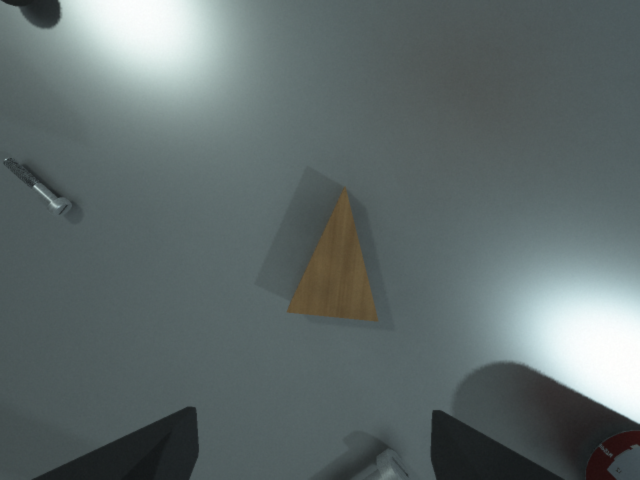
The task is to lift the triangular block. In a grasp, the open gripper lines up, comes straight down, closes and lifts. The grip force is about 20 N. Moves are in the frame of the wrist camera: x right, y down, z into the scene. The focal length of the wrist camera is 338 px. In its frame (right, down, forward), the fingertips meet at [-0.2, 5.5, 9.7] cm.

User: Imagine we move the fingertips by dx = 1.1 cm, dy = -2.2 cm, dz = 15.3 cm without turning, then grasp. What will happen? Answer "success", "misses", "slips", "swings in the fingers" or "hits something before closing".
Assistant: success

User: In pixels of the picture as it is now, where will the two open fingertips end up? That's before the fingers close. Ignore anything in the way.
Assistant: [287, 284] and [377, 284]

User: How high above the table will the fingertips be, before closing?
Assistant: 1.5 cm
